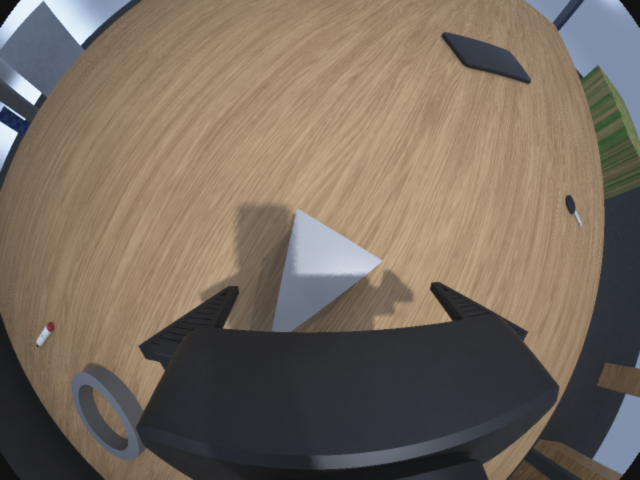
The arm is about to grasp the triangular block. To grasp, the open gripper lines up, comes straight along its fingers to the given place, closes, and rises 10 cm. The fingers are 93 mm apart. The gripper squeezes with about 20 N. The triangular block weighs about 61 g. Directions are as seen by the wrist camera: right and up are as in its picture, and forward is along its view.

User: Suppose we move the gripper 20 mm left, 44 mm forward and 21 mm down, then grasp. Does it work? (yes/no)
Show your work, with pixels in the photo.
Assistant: Open fingertips: [233, 305] and [371, 305]
Their height above the table: 9 mm
Way in: clear.
The fingers overlap it by 23 mm from their tips.
Width at the pads: 28 mm
Once gripped, the pads press on it about 20° from head-on.
Weight: about 61 g
Center of mass: [316, 273]
The pads can hold that.
Answer: yes
